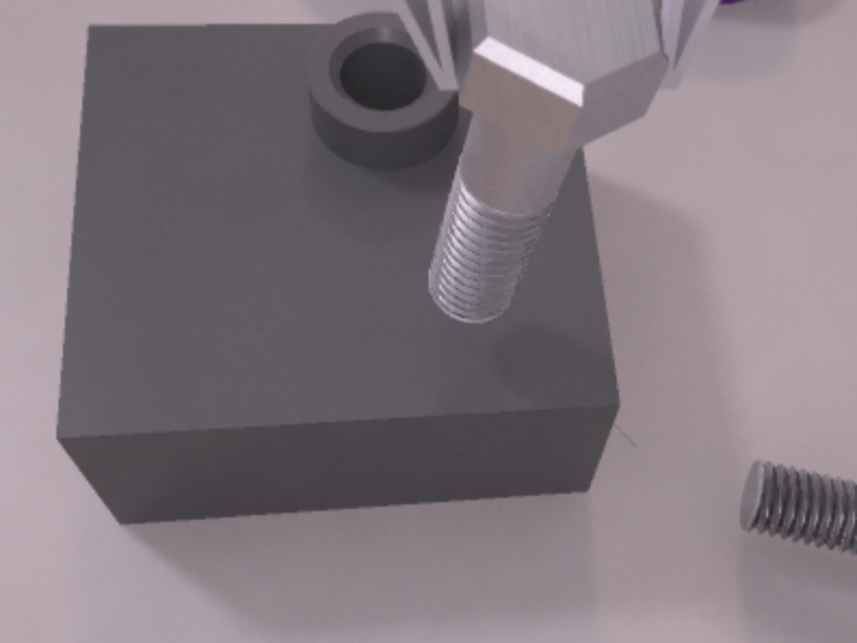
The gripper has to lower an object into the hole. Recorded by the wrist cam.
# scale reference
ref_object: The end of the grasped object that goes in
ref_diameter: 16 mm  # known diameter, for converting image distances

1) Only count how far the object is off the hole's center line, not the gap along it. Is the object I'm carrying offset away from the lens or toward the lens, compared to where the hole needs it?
It's offset toward the lens.

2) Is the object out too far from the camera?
No

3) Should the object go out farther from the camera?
Yes

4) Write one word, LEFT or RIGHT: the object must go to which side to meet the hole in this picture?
LEFT

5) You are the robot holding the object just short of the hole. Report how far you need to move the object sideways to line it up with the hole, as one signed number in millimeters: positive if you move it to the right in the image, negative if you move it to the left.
-16 mm

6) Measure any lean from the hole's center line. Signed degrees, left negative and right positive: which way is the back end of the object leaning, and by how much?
+8°

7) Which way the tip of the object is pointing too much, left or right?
It points too much to the left.
